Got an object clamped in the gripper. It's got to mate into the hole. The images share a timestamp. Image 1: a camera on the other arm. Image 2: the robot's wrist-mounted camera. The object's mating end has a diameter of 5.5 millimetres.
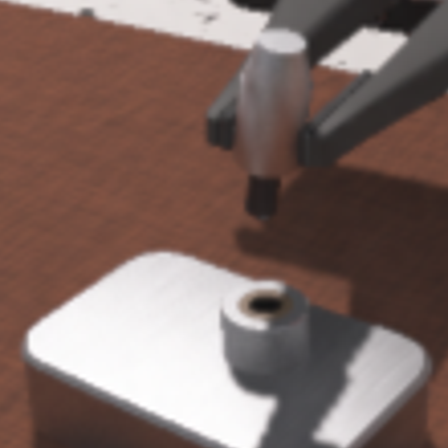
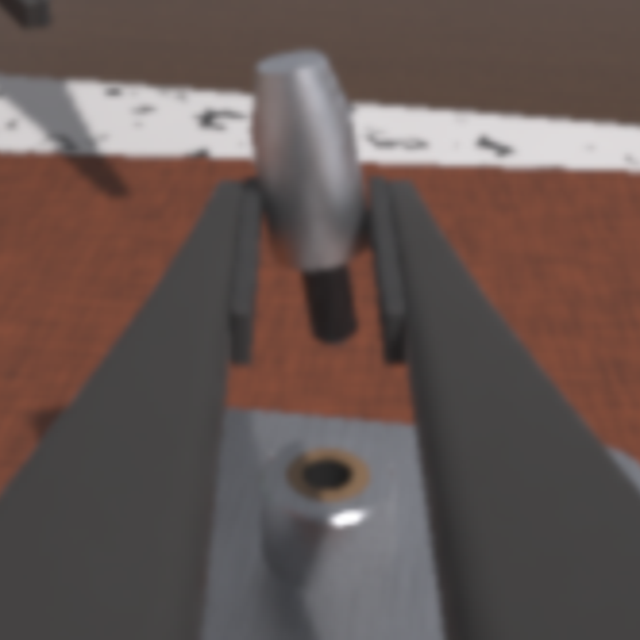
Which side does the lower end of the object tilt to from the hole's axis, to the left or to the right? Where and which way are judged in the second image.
right
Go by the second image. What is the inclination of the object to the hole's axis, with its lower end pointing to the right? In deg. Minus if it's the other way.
9
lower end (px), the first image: (260, 212)
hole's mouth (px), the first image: (265, 304)
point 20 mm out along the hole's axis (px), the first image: (263, 204)
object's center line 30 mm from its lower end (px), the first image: (279, 55)
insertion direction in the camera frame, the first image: [0.05, 0.87, 0.49]
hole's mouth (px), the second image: (327, 474)
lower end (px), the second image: (335, 336)
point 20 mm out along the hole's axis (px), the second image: (328, 317)
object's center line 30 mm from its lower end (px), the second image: (294, 84)
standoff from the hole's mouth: 17.9 mm
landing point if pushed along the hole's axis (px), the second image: (335, 477)
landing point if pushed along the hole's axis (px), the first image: (261, 302)
